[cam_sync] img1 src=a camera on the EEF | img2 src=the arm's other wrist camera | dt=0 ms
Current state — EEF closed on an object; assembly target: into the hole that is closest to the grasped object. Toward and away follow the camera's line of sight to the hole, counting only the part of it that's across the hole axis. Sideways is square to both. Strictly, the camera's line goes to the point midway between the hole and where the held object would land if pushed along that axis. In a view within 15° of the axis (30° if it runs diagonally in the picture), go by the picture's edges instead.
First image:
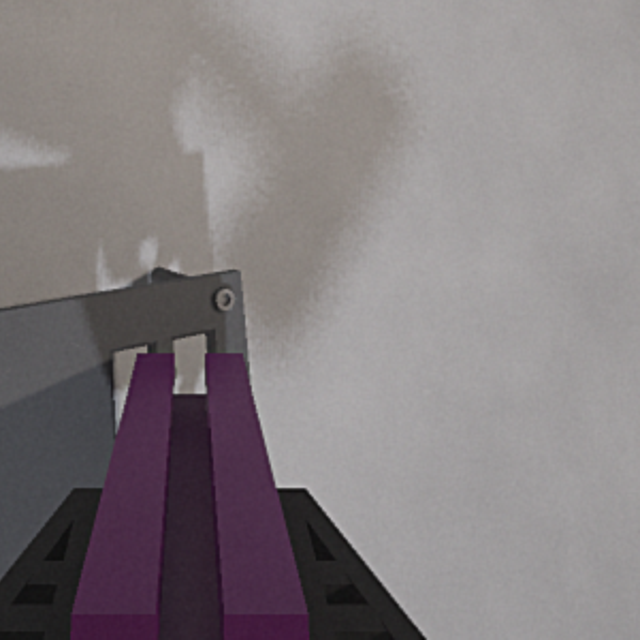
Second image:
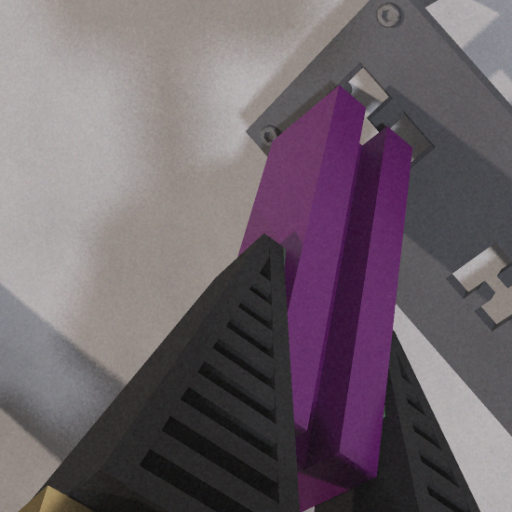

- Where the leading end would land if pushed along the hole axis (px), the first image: (174, 399)
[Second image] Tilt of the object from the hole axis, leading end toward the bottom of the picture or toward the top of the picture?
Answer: Up
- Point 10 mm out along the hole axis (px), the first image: (185, 415)
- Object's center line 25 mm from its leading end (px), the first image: (189, 463)
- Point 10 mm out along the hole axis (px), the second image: (343, 151)
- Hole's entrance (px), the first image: (168, 401)
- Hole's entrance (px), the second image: (361, 137)
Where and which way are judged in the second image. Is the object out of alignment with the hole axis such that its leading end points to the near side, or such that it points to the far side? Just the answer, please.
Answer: Far side
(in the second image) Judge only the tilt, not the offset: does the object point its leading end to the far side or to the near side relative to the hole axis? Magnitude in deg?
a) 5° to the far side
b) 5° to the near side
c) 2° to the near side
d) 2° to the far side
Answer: d
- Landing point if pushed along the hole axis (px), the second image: (357, 132)
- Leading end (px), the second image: (341, 144)
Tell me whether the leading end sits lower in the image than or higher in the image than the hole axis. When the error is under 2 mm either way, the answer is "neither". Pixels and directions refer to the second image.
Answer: neither
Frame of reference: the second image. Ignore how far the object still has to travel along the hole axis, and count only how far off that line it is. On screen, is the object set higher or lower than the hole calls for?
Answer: higher
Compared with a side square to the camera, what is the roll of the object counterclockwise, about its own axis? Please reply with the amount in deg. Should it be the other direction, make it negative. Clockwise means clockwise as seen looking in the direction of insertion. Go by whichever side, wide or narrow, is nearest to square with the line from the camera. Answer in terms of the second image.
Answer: -34
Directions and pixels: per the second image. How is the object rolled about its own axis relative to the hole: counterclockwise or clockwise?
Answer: Clockwise
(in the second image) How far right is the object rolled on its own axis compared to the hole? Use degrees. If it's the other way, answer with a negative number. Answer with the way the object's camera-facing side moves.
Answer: +5
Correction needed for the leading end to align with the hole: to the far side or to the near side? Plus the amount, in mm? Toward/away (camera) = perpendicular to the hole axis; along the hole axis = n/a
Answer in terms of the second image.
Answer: 0.2 mm to the near side
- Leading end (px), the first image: (189, 410)
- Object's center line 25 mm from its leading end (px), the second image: (326, 216)
